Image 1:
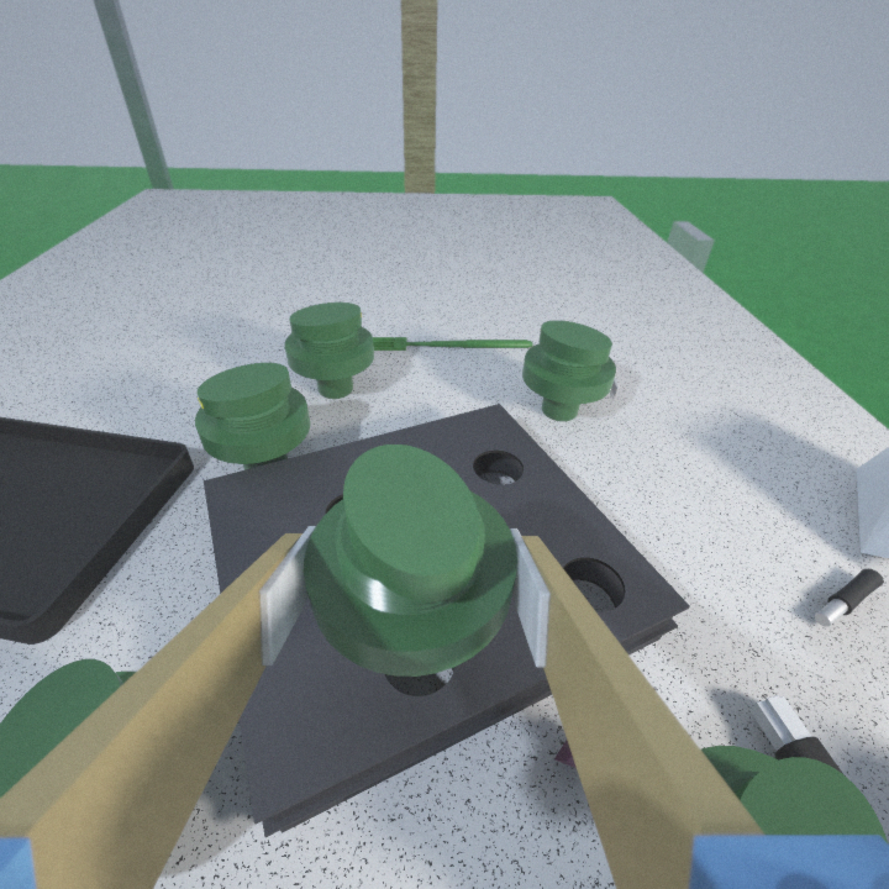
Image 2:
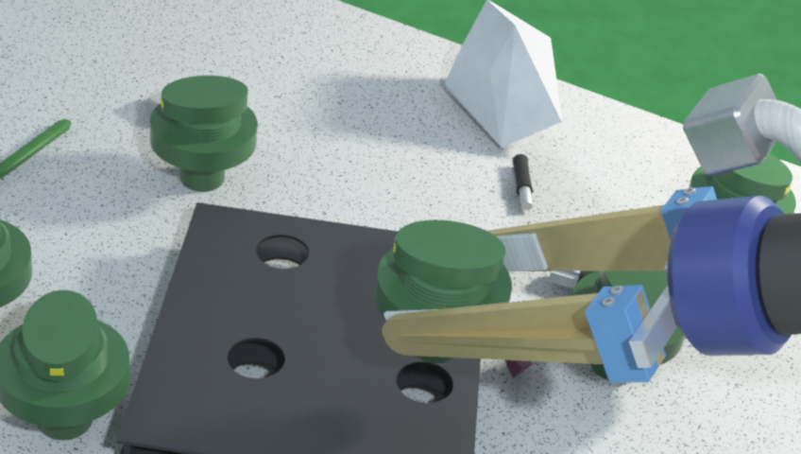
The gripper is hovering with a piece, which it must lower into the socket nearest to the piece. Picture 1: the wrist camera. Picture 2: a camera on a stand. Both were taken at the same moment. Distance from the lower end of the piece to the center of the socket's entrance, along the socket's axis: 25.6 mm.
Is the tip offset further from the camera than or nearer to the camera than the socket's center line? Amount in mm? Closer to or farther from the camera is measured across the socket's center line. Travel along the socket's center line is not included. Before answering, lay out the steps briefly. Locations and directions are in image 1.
Image 1: tip at [414, 625], socket at [418, 658]
Image 2: tip at [434, 344], socket at [424, 381]
Let g be the gap along the axis, d the offset away from image 1's camera, and s the offset to the right in image 1
s ≈ -1.4 mm
In image 1 it looks 9.8 mm out along the axis: 0.45 g + 0.89 d + 0.01 s = 9.8
In image 2 it looks 17.0 mm out along the axis: 0.72 g + 0.23 d + 0.65 s = 17.0
Solving: g = 25.5 mm, d = -1.8 mm
Answer: 1.8 mm nearer

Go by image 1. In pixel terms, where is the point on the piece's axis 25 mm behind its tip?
[412, 580]

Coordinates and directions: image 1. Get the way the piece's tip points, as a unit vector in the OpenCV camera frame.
[-0.02, 0.77, 0.64]

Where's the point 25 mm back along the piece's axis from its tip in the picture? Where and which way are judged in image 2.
[441, 302]

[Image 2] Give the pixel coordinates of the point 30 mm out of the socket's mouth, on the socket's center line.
[433, 333]

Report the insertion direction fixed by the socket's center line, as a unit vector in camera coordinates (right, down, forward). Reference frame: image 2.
[-0.11, 0.78, 0.62]

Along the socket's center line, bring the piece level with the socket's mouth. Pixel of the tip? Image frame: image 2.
[427, 385]

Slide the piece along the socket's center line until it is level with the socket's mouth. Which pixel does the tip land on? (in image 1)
[415, 664]
